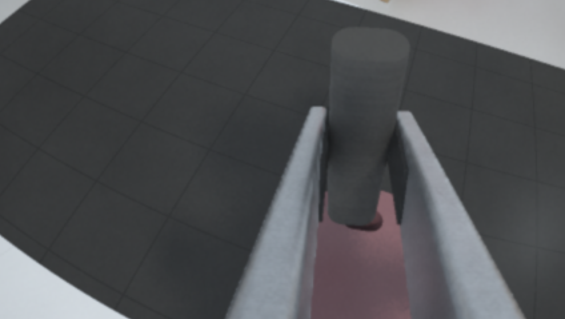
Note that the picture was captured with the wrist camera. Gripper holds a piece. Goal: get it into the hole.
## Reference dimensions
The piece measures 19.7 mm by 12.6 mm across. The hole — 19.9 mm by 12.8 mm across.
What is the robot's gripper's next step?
Swing the piece's tail end 4° right and 5° farther from the camera, pivoting on its lower end. Twist it 4° clockwise, as seen from its tail end. Shift the piece 5.4 mm right and 13.9 mm farther from the camera. Then push it straight in.
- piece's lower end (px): (351,211)
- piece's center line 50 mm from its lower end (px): (360,139)
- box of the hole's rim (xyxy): [341, 206, 382, 231]
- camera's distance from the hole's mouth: 21.4 cm
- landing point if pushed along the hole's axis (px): (343,240)
